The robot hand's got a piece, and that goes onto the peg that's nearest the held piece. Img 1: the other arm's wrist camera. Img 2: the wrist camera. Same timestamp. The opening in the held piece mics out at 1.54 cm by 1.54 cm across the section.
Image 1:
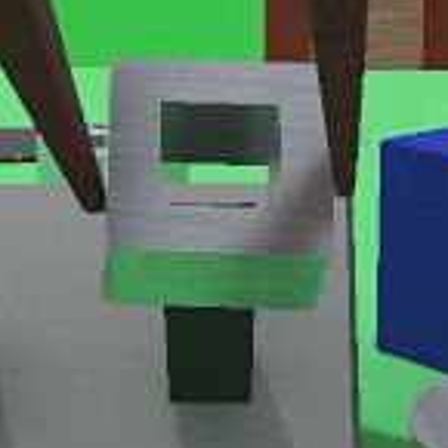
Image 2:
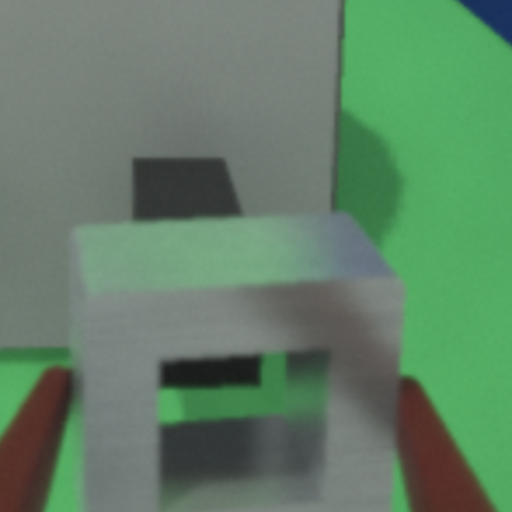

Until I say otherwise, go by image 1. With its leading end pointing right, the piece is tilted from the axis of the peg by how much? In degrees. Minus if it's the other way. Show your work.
Leading end at (210, 213)
10 mm back along its center line: (216, 176)
If it were straight, that would be at (210, 176)
The difference has a component of 6.6 px right
At about 7.75 px/mm, that's 6.6 / 7.75 = 0.9 mm
Its rear end leans asin(0.9 / 10) = 5° that way, so its leading end points left
Answer: -5
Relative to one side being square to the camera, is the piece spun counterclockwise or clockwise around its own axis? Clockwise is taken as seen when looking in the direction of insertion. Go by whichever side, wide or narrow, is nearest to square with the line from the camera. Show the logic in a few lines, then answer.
Across its leading end, its midline runs from (104, 209) to (316, 217)
Square to the camera, that would run from (105, 196) to (316, 230)
So it's rolled about 8° counterclockwise
Answer: counterclockwise
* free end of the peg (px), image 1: (209, 238)
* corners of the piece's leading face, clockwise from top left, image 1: (106, 119), (314, 126), (319, 312), (101, 304)
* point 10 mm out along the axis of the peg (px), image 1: (208, 202)
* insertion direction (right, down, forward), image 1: [0.09, 0.44, 0.89]
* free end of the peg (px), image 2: (205, 341)
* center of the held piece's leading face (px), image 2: (211, 350)
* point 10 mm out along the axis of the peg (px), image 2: (215, 389)
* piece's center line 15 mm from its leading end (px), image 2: (242, 428)
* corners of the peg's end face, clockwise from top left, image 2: (159, 300), (252, 298), (250, 382), (159, 384)
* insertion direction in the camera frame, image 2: [-0.07, -0.28, 0.96]
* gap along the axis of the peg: 4.5 mm
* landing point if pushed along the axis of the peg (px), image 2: (207, 330)
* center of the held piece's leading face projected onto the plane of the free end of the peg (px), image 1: (210, 229)
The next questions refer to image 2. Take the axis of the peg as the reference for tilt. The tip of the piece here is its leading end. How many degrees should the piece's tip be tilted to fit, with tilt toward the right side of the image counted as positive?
5°
